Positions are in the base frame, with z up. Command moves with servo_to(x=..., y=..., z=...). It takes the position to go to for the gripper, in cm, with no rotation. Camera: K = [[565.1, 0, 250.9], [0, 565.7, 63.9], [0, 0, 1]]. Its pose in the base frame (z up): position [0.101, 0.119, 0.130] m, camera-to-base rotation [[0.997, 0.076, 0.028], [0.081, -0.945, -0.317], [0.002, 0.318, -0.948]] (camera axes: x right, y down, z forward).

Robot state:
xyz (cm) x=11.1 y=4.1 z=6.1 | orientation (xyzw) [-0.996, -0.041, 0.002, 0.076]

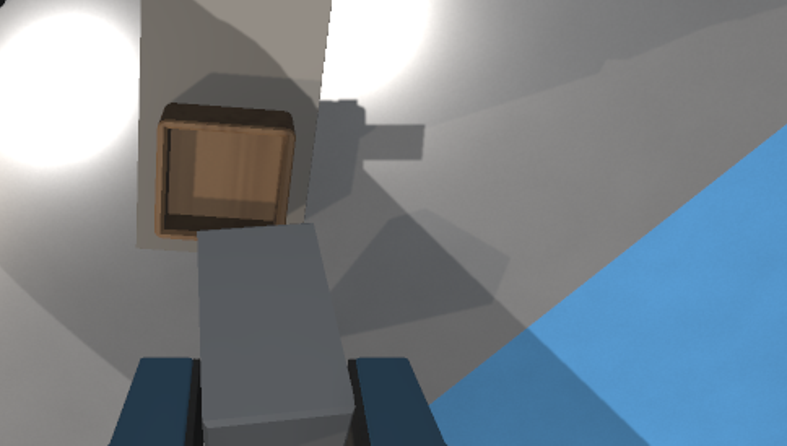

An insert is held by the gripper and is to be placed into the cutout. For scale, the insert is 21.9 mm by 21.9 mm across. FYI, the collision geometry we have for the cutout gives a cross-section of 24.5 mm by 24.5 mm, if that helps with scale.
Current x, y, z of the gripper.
x=11.1 y=4.1 z=6.1
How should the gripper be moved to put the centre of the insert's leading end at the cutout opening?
servo_to(x=10.4, y=5.0, z=4.9)
